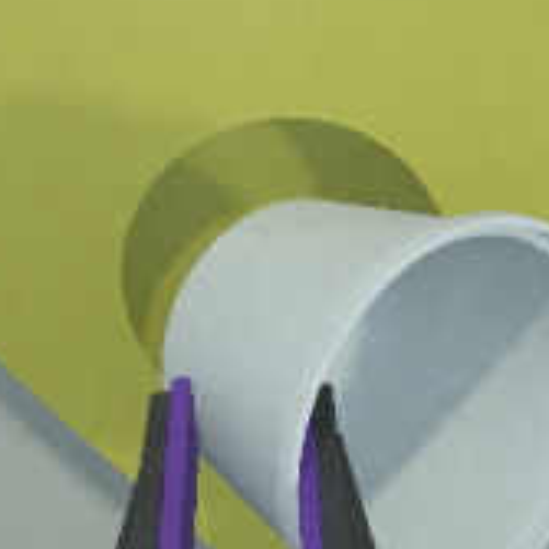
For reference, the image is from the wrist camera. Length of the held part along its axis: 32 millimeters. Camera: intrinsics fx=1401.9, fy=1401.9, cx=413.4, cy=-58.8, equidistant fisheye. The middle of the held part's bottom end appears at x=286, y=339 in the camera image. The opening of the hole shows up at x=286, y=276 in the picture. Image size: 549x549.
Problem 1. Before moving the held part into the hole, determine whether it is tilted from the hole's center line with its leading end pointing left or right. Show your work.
Leading end at x=286, y=339
30 mm back along its center line: x=454, y=423
If it were straight, that would be at x=311, y=457
The difference has a component of 150.1 px right
At about 9.64 px/mm, that's 150.1 / 9.64 = 15.6 mm
Its tail end leans asin(15.6 / 30) = 31° that way, so its leading end points left
Answer: Left
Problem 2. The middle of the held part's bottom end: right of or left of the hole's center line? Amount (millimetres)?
1.7 mm left
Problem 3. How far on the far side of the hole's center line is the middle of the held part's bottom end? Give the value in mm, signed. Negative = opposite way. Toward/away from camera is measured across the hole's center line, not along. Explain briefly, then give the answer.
Leading end at x=286, y=339, hole at x=286, y=276
Gap along the axis ≈ 9.4 mm
Pushed straight in, it lands at x=280, y=309
Its miss has a component of 31.0 px farther from the camera
Scale that way ≈ 7.21 px/mm
Offset = 31.0 / 7.21 = 4.3 mm
Answer: 4.3
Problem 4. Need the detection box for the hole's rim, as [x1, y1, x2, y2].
[122, 118, 449, 421]
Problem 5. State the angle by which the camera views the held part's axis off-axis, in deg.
42
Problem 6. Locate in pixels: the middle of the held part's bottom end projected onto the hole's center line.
x=293, y=304
